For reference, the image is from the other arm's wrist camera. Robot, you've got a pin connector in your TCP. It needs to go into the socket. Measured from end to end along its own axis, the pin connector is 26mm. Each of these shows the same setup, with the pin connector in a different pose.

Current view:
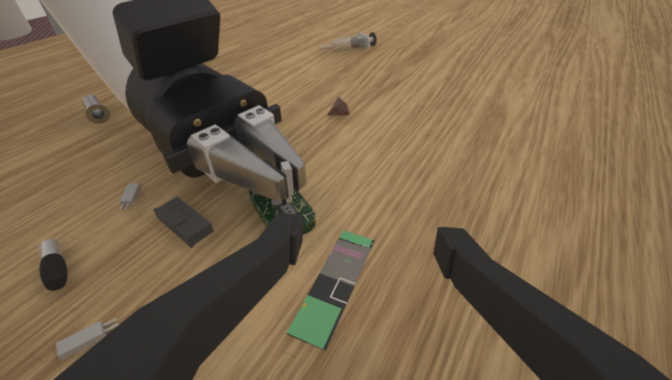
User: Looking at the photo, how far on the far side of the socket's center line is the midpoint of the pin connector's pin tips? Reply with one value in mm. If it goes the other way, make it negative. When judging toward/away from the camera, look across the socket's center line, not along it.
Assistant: -1
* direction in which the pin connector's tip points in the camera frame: [-0.02, 0.77, 0.64]

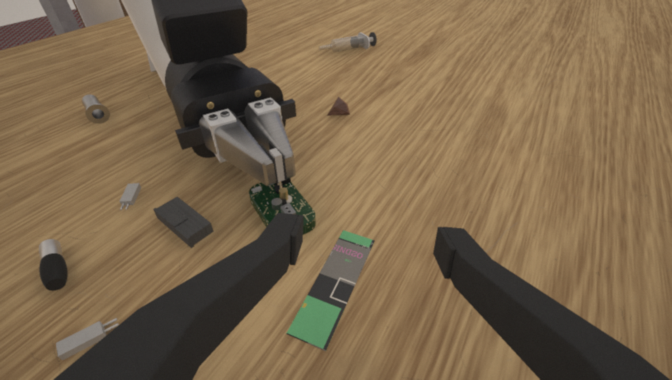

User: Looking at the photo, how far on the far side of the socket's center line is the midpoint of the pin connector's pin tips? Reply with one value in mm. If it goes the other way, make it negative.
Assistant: 10
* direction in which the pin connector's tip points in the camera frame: [-0.01, 0.75, 0.67]

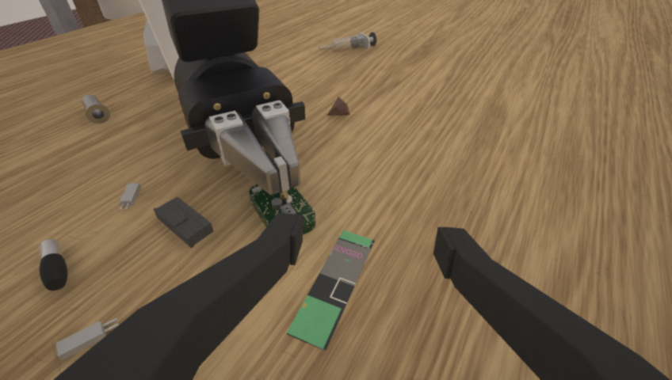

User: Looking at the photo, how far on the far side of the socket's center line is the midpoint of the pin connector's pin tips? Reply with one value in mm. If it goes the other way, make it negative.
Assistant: 0
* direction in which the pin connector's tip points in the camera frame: [0.01, 0.76, 0.65]

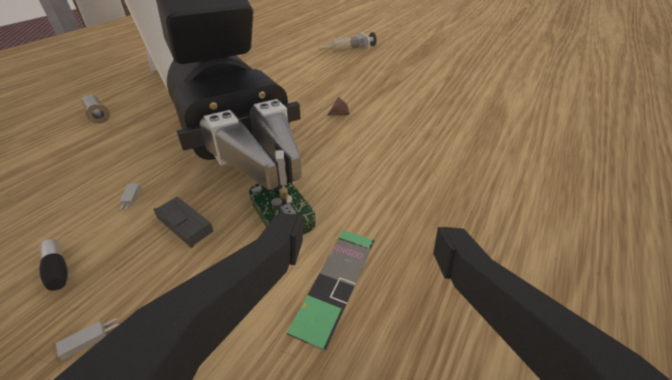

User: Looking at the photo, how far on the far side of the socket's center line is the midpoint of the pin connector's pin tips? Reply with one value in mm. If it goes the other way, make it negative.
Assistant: 3
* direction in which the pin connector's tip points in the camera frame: [-0.01, 0.75, 0.67]

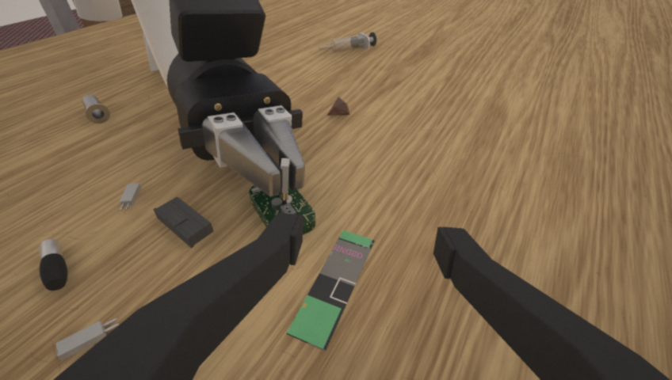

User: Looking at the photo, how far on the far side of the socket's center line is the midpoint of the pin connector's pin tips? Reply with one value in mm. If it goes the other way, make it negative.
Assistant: -1
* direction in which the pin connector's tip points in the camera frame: [-0.11, 0.78, 0.61]

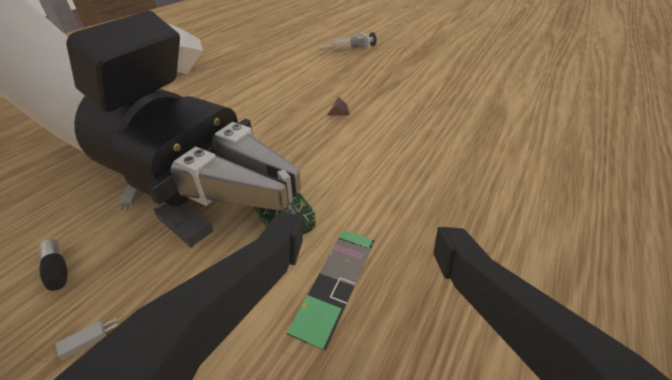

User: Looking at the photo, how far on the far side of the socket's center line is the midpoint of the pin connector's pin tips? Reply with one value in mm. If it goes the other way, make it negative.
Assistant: 0
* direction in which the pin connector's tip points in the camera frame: [0.00, 0.74, 0.67]

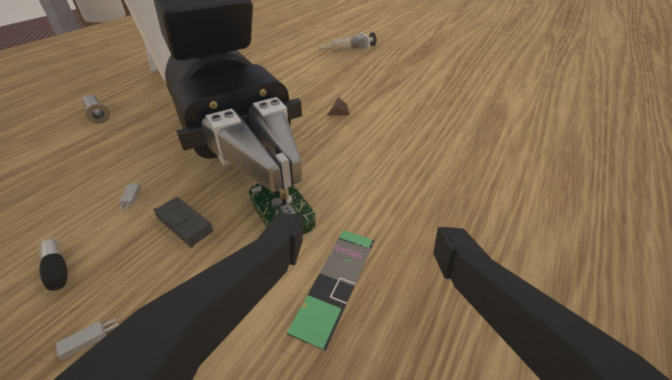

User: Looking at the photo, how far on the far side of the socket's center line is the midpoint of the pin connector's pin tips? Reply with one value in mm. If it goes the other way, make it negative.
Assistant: 0
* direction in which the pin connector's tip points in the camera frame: [-0.01, 0.75, 0.67]

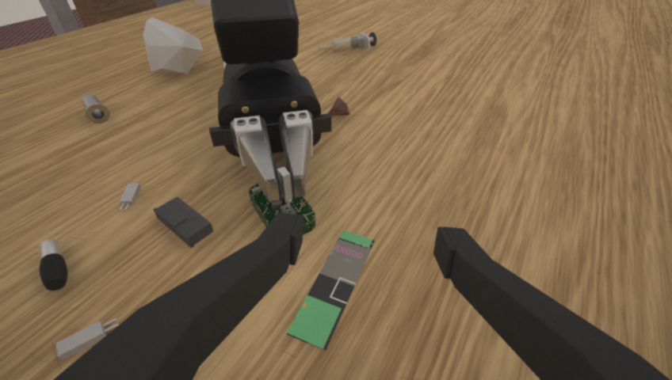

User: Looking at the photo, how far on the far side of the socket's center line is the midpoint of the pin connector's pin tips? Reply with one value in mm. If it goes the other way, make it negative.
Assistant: 0
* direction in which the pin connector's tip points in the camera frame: [-0.01, 0.75, 0.67]
